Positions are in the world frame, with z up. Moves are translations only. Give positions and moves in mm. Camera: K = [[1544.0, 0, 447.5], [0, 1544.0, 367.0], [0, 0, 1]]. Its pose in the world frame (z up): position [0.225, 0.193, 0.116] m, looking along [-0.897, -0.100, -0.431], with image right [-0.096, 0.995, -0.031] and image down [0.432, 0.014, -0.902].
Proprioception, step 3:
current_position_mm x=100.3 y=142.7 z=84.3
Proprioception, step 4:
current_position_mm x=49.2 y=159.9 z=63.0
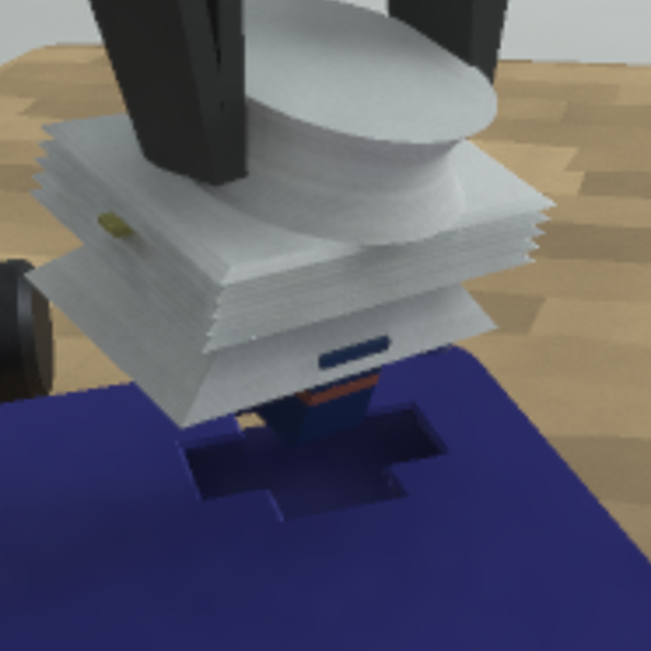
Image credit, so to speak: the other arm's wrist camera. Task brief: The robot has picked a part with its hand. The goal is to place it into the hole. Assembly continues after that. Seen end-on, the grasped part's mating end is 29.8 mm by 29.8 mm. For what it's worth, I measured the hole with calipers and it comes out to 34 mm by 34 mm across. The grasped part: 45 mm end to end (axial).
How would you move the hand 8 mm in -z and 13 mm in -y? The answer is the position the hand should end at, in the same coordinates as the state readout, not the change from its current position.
x=49.2 y=146.9 z=55.0
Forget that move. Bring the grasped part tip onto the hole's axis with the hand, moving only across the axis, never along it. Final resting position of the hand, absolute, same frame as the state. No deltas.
x=40.3 y=164.9 z=63.0
